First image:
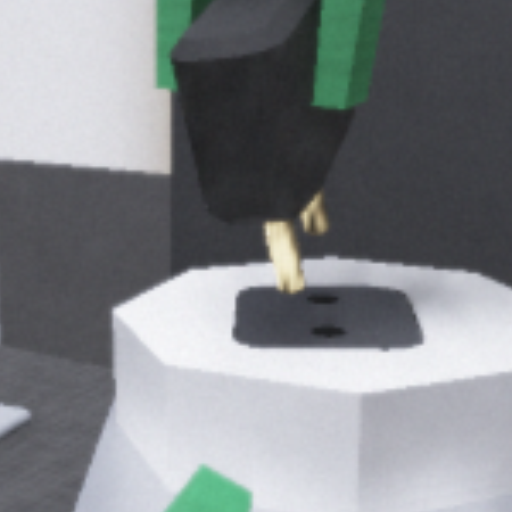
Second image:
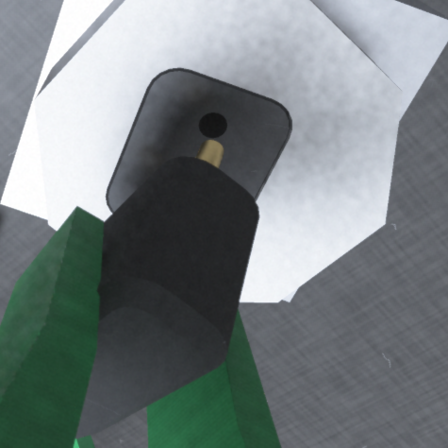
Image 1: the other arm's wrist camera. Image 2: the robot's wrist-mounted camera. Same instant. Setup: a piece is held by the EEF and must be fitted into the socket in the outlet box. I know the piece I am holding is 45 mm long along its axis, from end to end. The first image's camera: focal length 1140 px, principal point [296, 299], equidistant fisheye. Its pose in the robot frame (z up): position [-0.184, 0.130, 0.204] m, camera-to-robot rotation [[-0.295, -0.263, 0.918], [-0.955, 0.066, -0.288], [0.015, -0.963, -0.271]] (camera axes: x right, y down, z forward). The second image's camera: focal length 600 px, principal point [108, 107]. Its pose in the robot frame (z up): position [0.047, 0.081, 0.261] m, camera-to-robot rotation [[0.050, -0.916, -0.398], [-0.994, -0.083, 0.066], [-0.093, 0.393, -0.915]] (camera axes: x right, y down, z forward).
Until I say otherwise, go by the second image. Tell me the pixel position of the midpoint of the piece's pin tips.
[182, 176]

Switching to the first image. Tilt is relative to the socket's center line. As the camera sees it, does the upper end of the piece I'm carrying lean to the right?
No

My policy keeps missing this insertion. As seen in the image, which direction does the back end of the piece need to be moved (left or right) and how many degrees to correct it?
Right, 11 degrees

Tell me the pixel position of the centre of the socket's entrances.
[325, 314]

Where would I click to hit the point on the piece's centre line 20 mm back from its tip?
[283, 148]

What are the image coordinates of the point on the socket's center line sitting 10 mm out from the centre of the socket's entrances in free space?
[326, 256]

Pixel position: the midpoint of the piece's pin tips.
[305, 257]

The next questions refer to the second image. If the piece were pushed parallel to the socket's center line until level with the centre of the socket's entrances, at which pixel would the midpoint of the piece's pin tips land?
[181, 153]

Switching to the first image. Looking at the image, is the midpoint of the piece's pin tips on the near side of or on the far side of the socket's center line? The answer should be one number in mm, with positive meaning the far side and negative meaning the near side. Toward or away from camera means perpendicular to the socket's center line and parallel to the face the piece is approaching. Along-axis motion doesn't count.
1.2

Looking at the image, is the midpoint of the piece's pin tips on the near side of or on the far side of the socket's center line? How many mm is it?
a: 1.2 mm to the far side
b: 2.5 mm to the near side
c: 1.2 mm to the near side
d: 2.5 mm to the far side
a

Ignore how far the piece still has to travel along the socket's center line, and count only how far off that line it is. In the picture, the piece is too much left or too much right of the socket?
Too much left

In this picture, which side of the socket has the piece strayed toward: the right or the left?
It has strayed toward the left.

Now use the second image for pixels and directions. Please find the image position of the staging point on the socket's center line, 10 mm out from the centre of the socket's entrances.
[197, 189]

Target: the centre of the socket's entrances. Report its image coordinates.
[195, 164]

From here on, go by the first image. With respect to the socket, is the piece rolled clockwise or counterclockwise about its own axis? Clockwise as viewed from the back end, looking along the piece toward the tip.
Clockwise

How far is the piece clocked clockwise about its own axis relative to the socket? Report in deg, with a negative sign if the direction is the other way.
16

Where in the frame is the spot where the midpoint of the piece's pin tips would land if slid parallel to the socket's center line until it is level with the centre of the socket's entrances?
[304, 312]

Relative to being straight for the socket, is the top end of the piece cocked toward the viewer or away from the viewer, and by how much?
Toward the viewer, 15°

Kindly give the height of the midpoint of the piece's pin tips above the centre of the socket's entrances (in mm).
9.4

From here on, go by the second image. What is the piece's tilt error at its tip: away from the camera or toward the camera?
The tip is off by 8° toward the camera.
